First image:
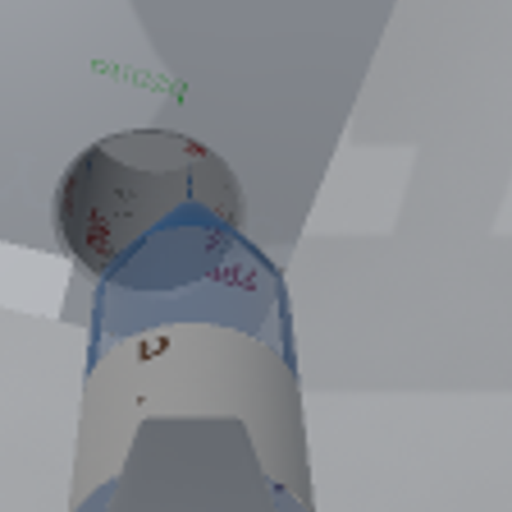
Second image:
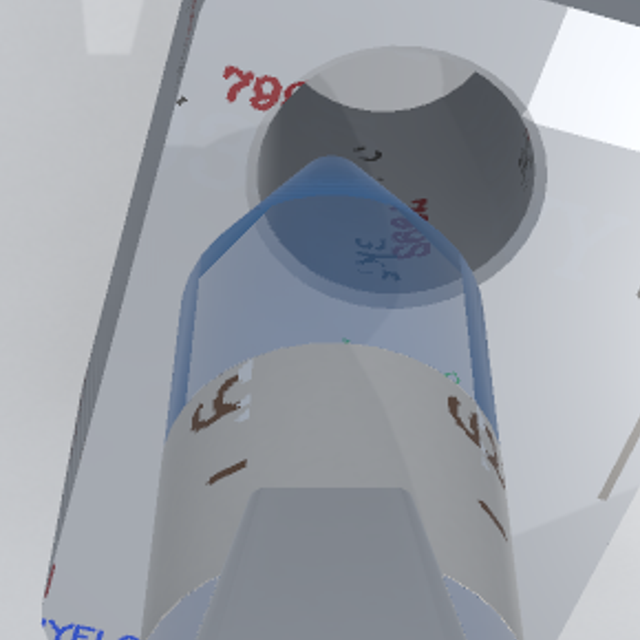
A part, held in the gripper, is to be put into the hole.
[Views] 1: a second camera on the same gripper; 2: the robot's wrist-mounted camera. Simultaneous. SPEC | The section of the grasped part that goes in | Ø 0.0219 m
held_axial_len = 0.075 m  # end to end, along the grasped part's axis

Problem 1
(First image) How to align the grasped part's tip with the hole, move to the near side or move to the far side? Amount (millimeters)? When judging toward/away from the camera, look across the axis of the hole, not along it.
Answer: 0 mm
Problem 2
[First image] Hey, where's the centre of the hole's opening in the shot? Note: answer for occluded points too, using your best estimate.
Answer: (149, 219)
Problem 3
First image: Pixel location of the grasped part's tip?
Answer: (191, 220)
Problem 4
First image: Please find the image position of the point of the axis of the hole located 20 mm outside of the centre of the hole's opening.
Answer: (144, 313)
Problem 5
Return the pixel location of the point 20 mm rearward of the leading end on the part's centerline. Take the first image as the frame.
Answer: (191, 314)
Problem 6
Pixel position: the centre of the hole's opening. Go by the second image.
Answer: (396, 184)
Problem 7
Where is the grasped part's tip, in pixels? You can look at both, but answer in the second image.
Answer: (331, 185)
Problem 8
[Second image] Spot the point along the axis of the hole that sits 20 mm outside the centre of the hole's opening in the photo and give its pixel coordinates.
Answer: (404, 328)
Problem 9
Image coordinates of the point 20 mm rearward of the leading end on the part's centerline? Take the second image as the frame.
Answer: (331, 329)
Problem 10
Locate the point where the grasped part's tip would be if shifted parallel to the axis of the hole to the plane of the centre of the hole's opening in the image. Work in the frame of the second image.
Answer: (331, 184)
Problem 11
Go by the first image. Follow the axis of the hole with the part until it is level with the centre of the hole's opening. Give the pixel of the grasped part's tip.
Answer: (191, 219)
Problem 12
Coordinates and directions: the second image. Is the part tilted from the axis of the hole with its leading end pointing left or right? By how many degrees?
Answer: 0°
